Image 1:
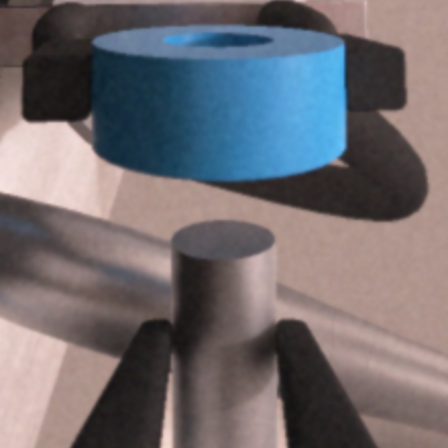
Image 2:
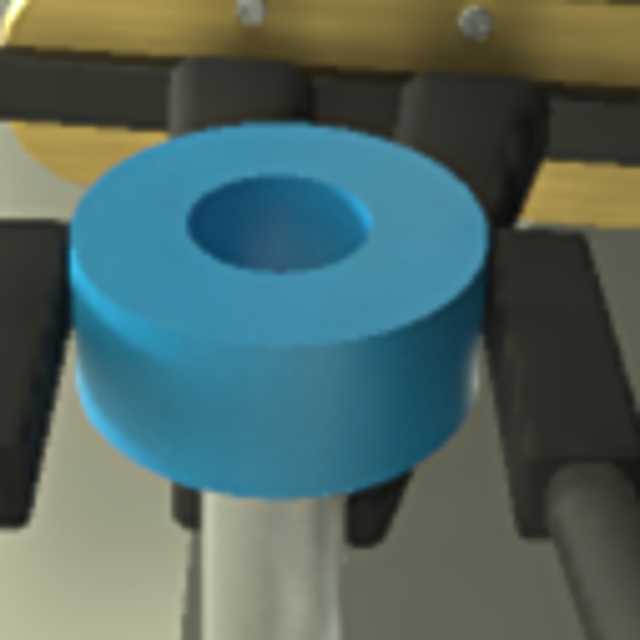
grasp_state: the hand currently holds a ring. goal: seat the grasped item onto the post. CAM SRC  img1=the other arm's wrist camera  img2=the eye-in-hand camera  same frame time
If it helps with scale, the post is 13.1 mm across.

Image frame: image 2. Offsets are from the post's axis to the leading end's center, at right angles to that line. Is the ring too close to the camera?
Yes.
